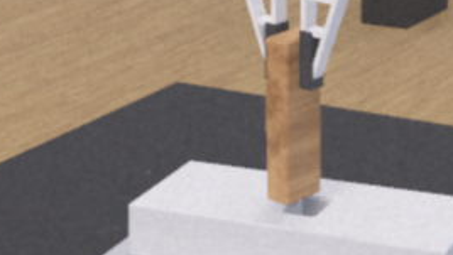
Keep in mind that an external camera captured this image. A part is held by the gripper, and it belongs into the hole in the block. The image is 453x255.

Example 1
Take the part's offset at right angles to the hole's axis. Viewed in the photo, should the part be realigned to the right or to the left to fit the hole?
Right

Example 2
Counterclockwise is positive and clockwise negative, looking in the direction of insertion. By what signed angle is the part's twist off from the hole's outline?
-20°

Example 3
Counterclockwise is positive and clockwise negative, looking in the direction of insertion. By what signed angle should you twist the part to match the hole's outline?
+20°
